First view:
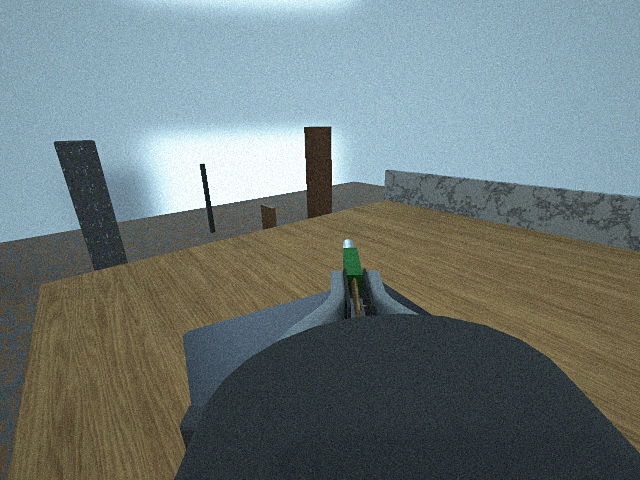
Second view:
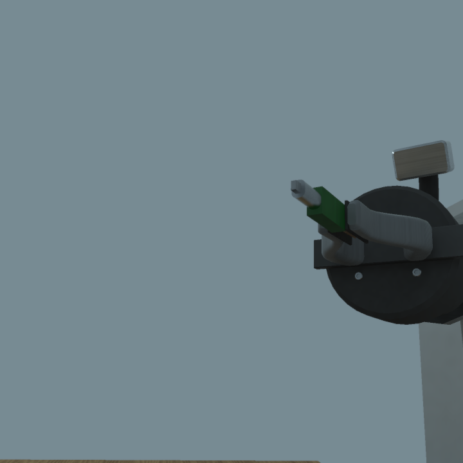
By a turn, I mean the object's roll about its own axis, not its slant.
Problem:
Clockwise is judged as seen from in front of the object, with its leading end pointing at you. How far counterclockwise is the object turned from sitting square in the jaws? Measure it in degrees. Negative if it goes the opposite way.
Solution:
0.0
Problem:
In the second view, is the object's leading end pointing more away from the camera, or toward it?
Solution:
Toward
